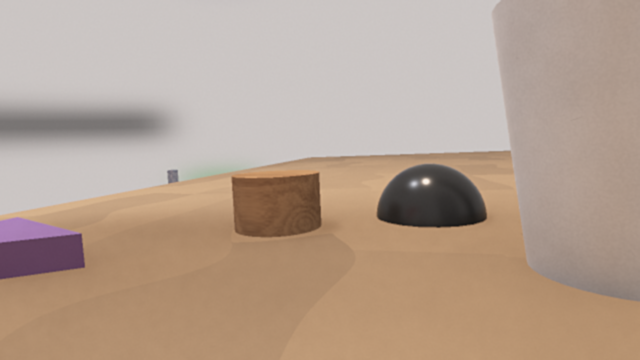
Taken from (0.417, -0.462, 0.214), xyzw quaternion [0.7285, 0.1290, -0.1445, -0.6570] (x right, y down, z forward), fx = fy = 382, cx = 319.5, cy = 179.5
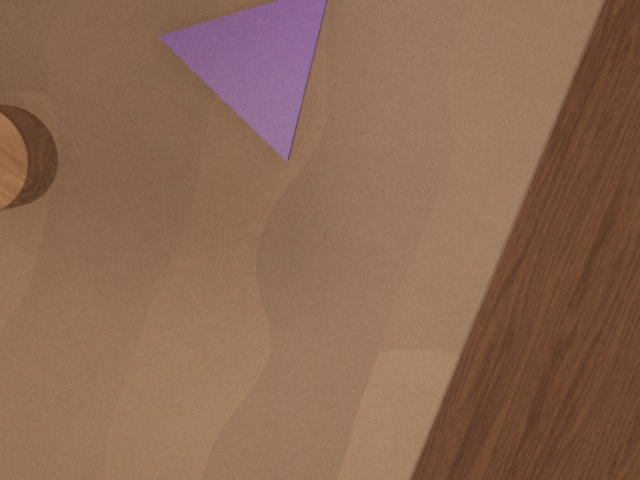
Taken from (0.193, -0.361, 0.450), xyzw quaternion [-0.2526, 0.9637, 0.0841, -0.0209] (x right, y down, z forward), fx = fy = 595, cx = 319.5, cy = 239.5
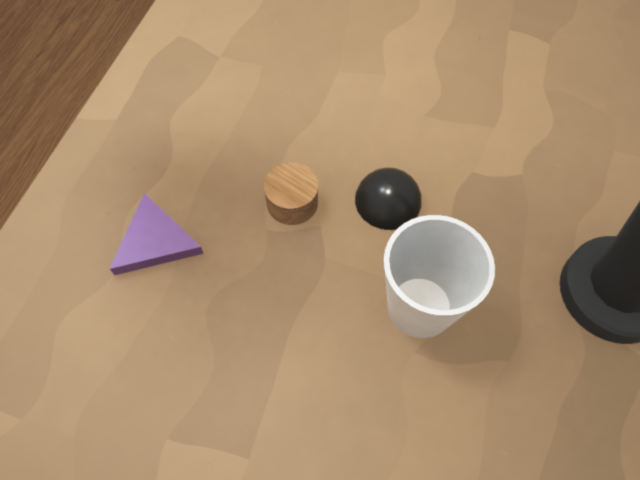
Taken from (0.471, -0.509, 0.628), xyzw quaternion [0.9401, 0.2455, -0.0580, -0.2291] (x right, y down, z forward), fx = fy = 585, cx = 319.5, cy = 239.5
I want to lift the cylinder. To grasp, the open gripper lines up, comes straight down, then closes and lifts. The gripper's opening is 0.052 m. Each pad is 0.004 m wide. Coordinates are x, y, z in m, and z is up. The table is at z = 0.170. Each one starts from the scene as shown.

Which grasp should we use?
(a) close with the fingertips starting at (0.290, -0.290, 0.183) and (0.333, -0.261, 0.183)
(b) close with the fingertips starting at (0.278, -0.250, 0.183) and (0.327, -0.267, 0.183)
(a)
